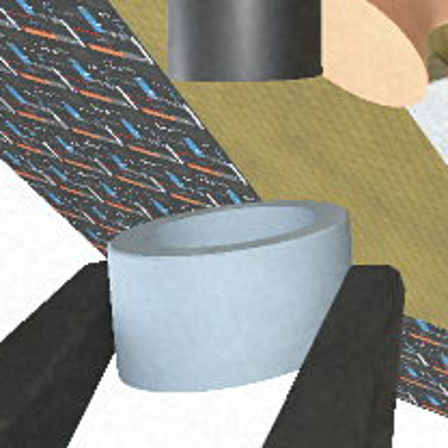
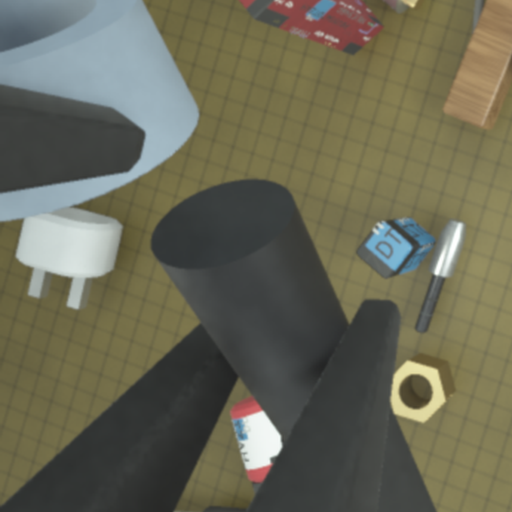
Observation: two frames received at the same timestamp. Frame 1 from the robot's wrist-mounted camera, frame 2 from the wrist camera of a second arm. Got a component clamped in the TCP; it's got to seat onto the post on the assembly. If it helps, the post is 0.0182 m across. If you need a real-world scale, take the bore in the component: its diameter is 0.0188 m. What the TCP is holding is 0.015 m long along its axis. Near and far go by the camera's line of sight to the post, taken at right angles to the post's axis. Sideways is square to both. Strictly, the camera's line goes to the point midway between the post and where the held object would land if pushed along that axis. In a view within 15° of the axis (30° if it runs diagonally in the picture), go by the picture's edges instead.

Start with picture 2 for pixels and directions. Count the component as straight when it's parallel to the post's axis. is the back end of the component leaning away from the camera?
yes

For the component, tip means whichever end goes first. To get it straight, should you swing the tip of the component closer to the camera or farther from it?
farther

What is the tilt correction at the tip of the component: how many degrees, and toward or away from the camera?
3° away from the camera

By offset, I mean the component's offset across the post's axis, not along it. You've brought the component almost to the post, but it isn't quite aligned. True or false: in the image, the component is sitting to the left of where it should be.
True

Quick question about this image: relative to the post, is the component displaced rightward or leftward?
It's displaced leftward.

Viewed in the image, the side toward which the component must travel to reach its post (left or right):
Right
